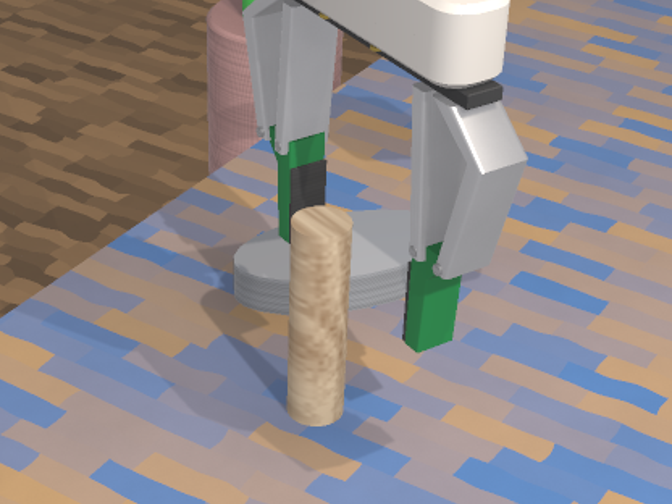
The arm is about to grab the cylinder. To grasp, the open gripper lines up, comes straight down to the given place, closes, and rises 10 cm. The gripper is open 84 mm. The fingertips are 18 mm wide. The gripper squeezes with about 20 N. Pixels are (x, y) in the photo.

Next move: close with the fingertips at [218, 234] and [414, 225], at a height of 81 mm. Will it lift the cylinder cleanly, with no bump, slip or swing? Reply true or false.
false
